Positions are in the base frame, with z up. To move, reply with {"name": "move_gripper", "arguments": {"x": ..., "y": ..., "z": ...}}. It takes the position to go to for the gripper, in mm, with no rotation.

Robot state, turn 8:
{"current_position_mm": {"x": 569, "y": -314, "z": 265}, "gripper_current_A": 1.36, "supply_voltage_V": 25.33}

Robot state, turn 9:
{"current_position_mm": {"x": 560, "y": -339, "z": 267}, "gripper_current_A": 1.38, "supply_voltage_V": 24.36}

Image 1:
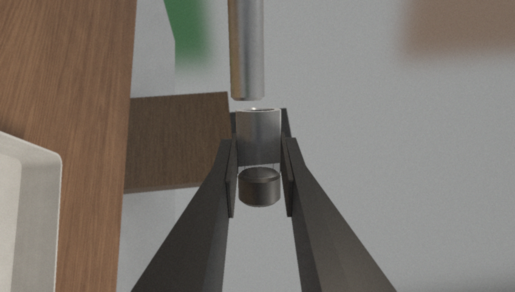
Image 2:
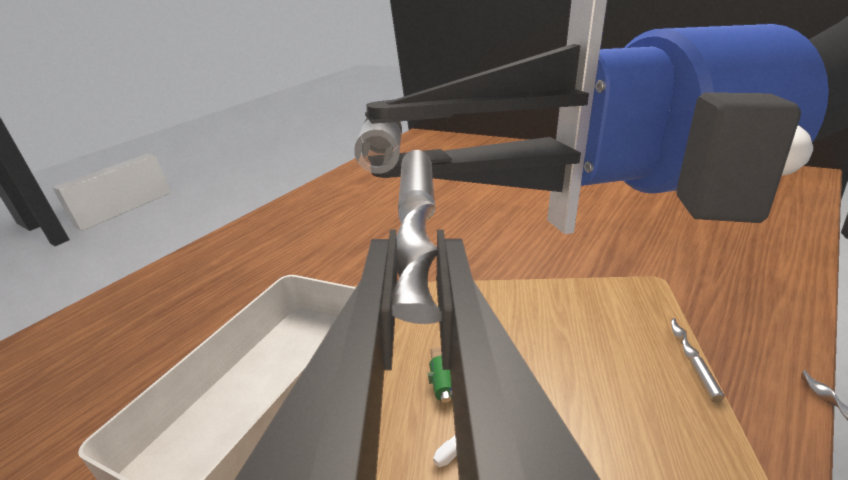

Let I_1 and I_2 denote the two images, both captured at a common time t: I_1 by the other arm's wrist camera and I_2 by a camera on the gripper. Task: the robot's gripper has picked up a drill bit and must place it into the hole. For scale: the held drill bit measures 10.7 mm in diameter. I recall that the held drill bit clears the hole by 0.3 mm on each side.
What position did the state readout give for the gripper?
{"x": 560, "y": -339, "z": 267}
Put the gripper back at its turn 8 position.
{"name": "move_gripper", "arguments": {"x": 569, "y": -314, "z": 265}}
